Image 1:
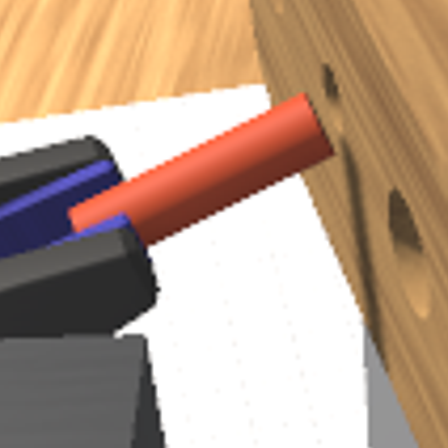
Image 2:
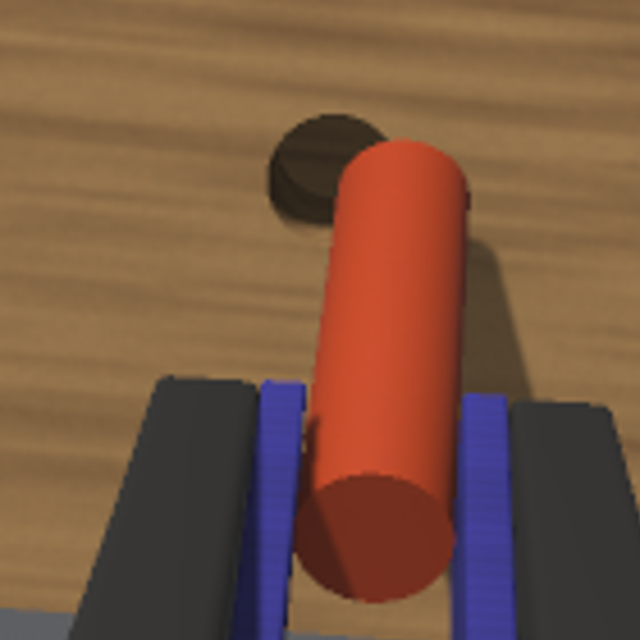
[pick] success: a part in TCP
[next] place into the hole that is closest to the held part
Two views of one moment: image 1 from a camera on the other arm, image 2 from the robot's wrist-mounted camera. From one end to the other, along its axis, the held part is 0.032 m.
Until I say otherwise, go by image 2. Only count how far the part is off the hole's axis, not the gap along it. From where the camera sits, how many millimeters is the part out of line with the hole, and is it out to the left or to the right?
5 mm, to the right

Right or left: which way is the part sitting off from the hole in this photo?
right

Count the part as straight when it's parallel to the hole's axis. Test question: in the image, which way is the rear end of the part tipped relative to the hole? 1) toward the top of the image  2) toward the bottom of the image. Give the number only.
2

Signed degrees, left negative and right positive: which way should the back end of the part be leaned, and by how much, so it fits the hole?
+4°

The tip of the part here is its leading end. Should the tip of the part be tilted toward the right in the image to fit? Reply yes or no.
no
